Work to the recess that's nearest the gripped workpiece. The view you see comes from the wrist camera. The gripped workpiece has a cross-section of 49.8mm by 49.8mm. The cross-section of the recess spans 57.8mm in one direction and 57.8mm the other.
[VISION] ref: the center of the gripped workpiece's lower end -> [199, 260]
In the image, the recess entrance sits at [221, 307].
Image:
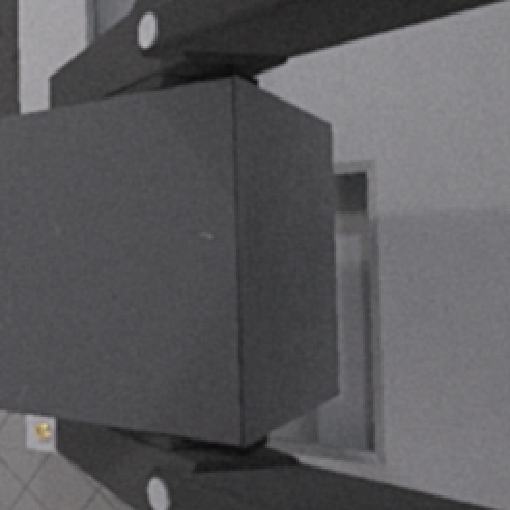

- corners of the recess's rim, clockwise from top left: [103, 192], [364, 169], [373, 455], [108, 417]
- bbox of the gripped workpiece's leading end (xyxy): [88, 124, 340, 394]
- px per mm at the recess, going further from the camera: 4.5
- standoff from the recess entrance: 20 mm
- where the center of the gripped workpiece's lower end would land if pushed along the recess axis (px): [233, 260]
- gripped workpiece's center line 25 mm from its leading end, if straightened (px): [145, 261]

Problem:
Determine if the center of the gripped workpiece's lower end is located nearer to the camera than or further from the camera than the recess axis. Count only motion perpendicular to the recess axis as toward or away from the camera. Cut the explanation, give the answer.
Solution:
nearer

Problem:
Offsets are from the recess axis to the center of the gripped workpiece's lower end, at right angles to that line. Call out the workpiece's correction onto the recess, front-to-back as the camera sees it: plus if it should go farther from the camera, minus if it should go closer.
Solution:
+4 mm

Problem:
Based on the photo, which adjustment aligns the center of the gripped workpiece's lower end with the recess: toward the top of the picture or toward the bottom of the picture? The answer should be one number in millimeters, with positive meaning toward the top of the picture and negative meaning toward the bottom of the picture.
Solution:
-11

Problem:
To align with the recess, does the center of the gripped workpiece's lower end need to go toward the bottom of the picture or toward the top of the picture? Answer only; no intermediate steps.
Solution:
down

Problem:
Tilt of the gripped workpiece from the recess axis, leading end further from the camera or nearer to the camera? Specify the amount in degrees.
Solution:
0°
